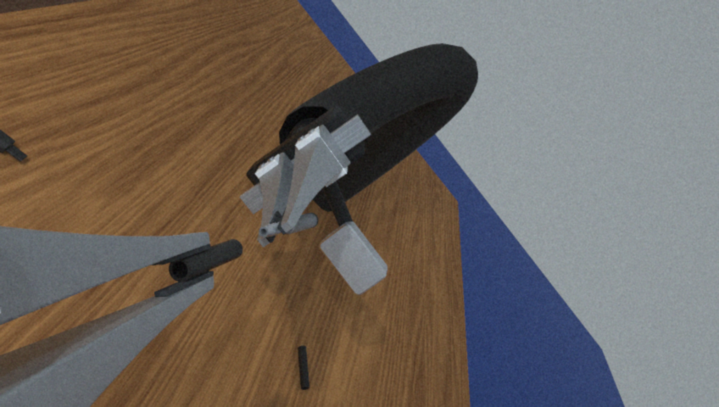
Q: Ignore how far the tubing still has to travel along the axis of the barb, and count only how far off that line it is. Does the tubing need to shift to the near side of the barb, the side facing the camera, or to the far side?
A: near
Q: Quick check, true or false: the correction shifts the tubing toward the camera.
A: True
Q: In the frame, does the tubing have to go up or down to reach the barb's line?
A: It has to go up in the frame.
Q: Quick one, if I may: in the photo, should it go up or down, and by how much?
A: Up, 4 mm
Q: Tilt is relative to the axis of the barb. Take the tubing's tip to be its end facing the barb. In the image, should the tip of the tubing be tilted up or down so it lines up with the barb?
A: down
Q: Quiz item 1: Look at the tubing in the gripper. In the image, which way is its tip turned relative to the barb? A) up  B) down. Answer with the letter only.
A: A
